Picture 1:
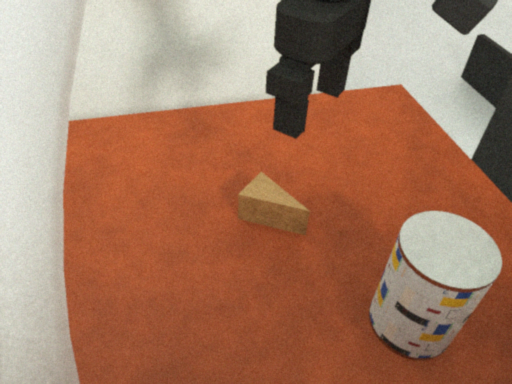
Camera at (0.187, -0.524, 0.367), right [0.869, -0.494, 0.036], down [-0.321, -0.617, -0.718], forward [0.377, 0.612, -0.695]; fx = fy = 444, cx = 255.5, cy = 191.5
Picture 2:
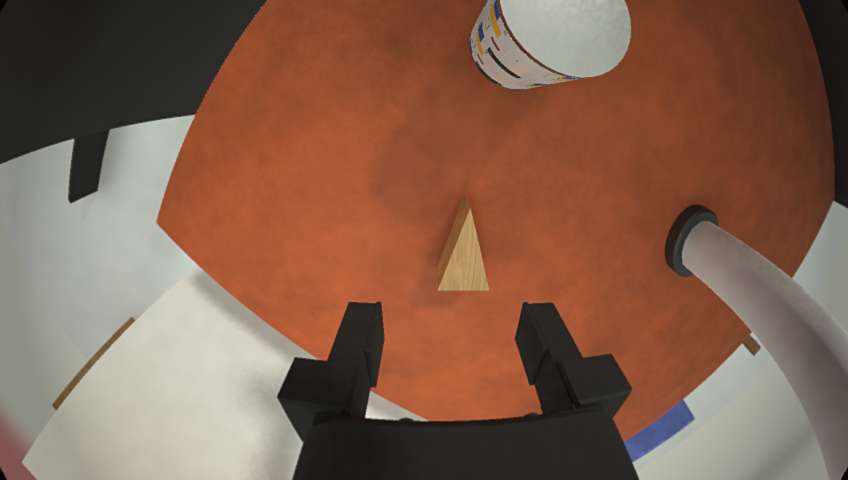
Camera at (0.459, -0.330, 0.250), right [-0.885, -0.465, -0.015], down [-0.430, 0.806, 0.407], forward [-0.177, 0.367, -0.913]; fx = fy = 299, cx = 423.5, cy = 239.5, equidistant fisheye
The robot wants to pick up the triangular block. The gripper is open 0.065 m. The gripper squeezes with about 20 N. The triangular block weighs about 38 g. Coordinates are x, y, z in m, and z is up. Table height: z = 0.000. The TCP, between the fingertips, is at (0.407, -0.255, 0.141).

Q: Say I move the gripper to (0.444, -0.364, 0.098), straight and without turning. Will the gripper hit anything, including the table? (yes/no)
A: yes

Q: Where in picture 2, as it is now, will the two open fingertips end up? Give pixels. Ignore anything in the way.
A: (421, 69) and (548, 79)

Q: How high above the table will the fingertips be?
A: 0.098 m
